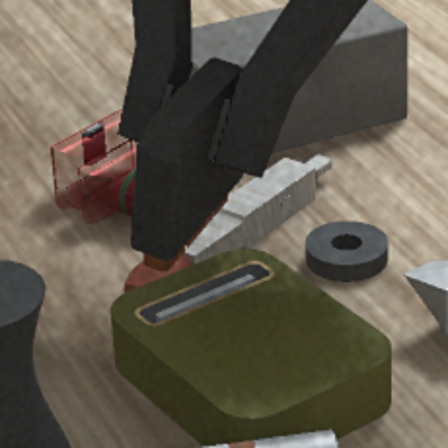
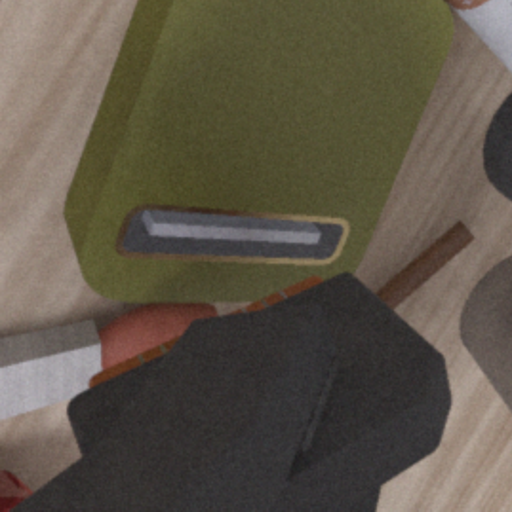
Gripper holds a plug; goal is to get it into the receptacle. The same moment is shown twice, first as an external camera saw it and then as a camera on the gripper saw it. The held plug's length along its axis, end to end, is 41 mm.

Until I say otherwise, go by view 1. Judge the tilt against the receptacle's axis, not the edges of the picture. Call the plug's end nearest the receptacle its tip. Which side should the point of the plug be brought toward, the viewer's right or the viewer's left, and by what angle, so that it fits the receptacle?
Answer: The viewer's right, 6.6°
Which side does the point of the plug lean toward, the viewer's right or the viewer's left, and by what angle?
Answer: The viewer's left, 6.6°
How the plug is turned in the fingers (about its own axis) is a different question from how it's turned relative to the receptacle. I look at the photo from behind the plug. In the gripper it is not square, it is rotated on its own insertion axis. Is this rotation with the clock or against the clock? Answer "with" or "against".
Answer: with
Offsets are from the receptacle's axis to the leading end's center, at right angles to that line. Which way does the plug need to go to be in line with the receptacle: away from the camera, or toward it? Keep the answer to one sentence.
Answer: It needs to go toward the camera.
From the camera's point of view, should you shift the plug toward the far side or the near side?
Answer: The near side
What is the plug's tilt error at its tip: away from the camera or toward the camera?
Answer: The tip is off by 7.4° away from the camera.
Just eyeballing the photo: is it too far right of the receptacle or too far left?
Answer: It's too far left.
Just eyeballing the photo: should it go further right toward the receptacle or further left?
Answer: It should go further right.
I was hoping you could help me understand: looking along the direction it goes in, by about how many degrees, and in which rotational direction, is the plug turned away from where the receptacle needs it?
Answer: 29.0° counterclockwise
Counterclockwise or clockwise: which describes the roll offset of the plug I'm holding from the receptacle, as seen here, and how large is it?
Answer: Counterclockwise, 29.0°.
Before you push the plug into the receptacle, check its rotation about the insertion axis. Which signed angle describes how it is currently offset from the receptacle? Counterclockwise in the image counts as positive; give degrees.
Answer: +29.0°
